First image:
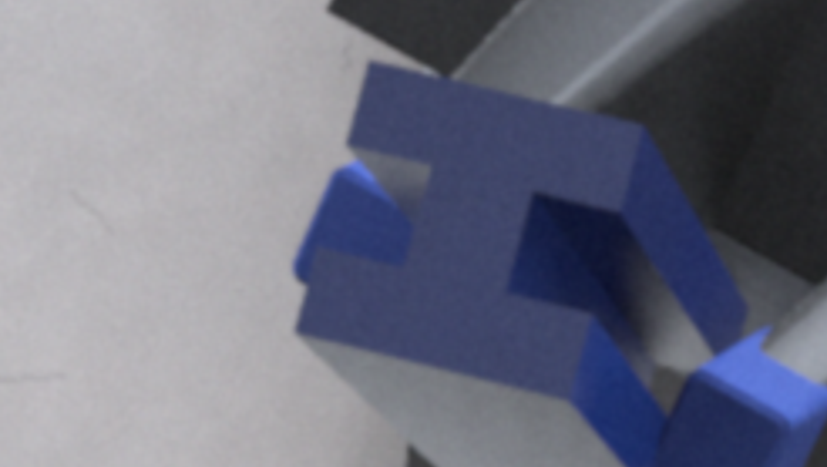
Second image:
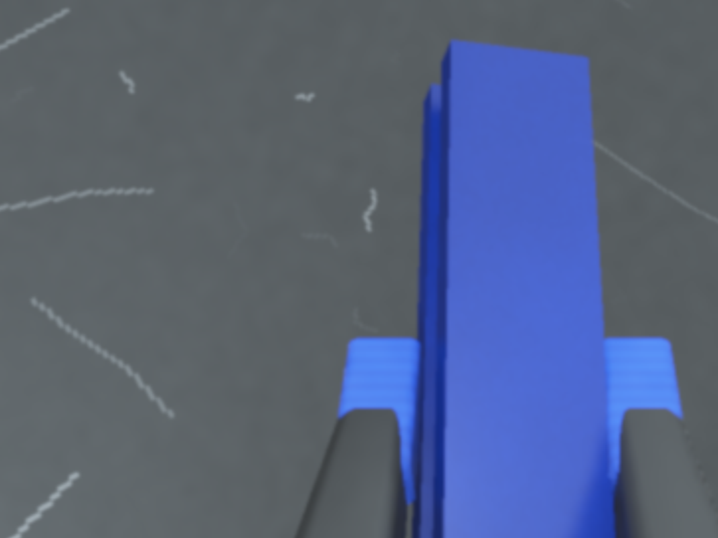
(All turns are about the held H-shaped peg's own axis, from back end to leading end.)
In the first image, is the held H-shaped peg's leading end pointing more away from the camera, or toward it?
toward
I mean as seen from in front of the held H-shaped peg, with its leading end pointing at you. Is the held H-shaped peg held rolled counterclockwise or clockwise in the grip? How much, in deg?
counterclockwise, 16°
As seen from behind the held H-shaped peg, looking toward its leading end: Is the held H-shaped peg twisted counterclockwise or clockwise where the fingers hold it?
clockwise
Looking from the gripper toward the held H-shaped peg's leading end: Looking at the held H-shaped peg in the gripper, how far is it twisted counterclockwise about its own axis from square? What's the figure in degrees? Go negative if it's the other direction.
-16
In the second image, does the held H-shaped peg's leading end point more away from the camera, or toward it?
away
